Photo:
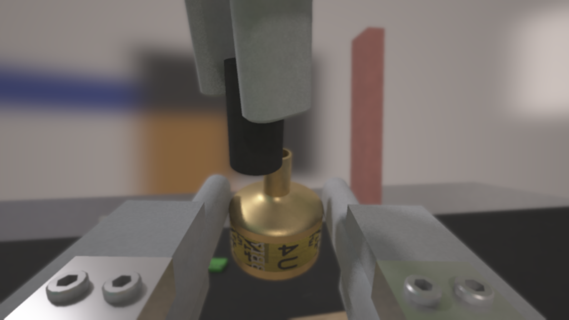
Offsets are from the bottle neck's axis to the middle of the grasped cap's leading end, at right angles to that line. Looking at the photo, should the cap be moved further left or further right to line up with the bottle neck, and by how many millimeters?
Further right, 6.9 mm

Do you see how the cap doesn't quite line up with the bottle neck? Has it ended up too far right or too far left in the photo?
It's ended up too far left.

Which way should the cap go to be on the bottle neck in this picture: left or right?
right

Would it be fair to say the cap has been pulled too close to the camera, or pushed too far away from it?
pulled

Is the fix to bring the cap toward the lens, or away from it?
Away from the lens, 13.4 mm.

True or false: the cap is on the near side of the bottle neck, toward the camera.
True
